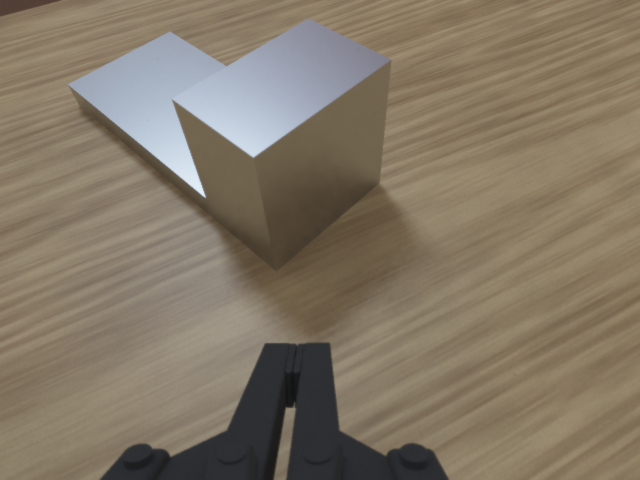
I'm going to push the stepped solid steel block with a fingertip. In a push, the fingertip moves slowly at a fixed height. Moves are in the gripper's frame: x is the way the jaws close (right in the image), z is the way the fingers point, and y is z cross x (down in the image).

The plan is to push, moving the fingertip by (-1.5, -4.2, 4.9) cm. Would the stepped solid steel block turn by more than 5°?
No
